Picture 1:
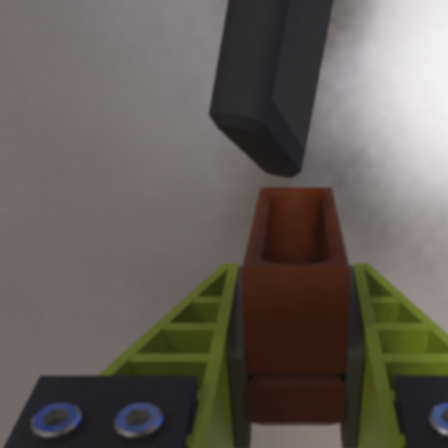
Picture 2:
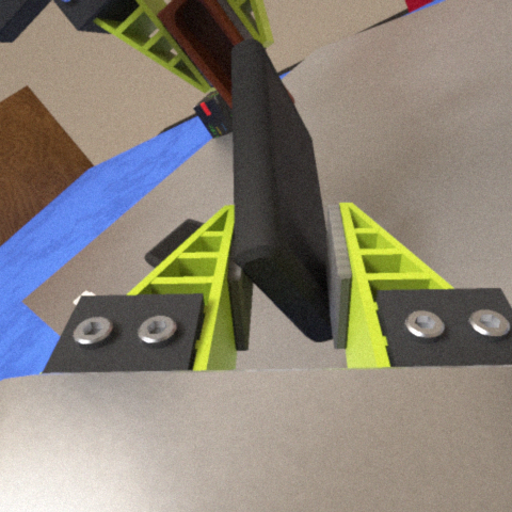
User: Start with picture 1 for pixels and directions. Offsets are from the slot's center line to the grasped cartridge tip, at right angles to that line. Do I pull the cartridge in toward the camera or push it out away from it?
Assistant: Pull it in toward the camera, 12.5 mm.
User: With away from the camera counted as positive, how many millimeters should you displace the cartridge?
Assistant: -12.5 mm
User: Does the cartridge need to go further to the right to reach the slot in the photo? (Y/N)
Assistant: Y
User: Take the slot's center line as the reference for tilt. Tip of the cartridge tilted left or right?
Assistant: Left
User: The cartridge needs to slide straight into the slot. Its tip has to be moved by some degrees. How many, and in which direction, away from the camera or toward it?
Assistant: 21 degrees, away from the camera.
